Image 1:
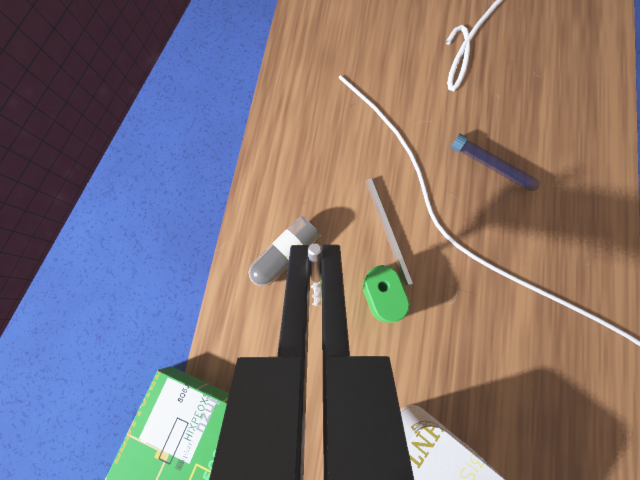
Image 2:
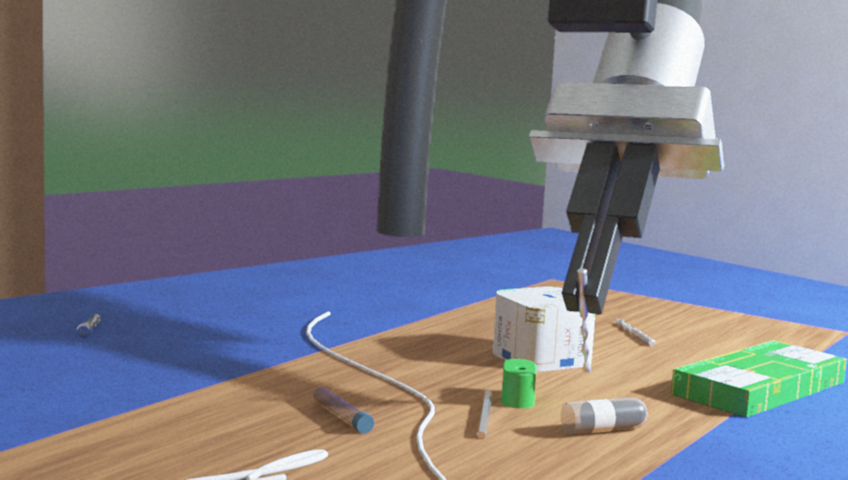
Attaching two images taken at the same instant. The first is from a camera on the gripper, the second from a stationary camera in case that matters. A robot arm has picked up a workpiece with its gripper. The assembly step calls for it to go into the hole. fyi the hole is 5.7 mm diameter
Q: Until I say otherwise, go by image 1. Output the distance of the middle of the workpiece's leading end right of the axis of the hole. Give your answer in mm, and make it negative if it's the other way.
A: -37
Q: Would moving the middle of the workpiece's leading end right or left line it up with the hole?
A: right
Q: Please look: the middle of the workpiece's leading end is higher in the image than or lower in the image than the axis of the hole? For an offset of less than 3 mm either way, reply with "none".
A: lower
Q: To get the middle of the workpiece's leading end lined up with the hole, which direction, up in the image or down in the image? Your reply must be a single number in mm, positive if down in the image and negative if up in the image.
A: -10
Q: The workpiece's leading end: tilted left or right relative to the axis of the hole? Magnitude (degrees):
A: 2 deg left
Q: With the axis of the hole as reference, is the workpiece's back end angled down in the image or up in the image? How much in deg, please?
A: 16 deg up
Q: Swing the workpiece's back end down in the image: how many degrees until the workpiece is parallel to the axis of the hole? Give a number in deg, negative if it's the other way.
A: 16
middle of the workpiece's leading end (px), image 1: (317, 304)
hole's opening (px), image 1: (383, 286)
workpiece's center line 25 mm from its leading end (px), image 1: (316, 287)
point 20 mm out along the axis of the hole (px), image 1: (389, 282)
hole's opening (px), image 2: (520, 368)
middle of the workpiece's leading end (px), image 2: (586, 371)
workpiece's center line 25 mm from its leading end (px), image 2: (584, 334)
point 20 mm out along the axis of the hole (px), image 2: (522, 335)
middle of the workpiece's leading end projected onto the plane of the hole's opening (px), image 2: (586, 374)
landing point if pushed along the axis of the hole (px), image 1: (317, 304)
